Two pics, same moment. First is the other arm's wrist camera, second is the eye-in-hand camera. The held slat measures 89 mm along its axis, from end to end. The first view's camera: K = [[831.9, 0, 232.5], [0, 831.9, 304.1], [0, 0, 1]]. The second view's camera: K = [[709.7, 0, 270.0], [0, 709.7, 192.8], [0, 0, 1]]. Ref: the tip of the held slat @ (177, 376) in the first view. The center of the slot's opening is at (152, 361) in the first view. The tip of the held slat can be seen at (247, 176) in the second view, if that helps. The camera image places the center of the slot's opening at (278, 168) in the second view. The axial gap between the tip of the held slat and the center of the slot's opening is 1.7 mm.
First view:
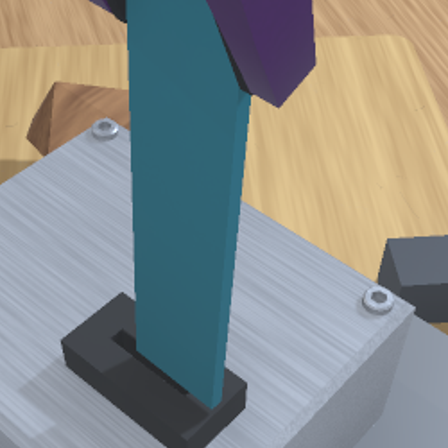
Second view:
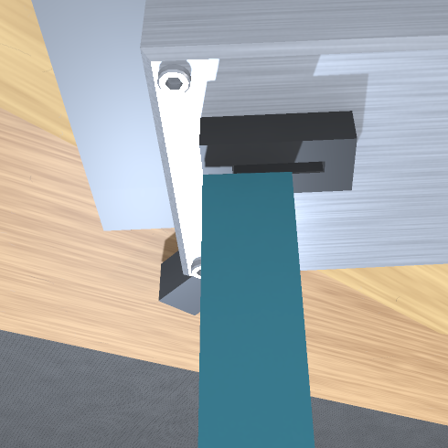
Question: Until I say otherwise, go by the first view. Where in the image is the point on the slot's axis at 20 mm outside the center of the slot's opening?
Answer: (145, 283)
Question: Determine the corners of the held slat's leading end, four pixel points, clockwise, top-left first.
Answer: (136, 351), (146, 343), (221, 402), (211, 410)
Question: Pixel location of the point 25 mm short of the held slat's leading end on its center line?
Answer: (181, 268)
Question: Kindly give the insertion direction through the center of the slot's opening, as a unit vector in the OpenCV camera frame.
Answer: [-0.03, 0.63, 0.77]
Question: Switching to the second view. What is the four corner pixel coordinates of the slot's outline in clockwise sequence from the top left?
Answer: (233, 166), (323, 162), (323, 171), (233, 175)
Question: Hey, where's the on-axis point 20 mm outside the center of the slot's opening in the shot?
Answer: (284, 252)
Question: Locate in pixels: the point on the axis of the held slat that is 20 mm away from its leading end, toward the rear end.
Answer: (250, 265)
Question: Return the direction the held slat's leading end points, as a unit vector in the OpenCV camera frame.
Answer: [-0.05, -0.79, 0.61]
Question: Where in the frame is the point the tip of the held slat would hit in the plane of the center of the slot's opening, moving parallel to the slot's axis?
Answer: (247, 169)
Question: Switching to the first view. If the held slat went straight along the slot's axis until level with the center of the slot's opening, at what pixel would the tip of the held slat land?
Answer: (178, 381)
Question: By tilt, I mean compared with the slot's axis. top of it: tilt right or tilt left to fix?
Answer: left
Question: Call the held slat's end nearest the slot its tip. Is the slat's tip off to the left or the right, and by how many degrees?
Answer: The left, 3°
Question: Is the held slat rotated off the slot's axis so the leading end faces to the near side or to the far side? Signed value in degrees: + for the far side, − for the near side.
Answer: -2
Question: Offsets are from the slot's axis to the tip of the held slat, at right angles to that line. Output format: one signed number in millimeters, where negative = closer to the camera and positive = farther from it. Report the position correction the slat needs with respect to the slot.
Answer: 4.5
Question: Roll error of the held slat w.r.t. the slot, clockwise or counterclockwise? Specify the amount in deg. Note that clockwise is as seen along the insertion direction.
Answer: 1° clockwise
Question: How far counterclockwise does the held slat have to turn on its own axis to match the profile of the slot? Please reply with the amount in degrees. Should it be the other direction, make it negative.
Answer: +1
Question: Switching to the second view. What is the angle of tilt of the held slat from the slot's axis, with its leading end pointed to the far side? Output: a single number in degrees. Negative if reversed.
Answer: -3
